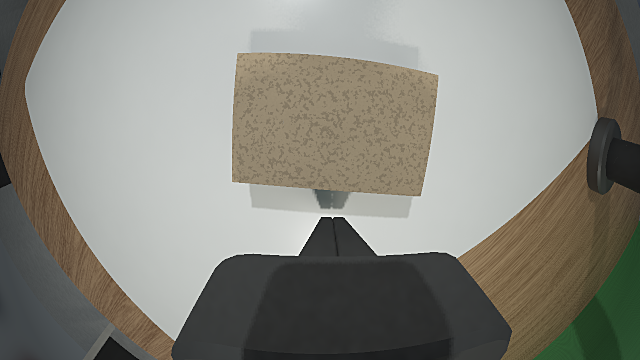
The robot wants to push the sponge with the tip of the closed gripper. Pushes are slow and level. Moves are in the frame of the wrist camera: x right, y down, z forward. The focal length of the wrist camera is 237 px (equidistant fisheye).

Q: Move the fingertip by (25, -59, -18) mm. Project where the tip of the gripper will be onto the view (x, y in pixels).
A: (381, 114)

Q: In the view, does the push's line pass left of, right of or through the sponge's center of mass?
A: Right of it

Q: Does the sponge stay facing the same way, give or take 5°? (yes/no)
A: no
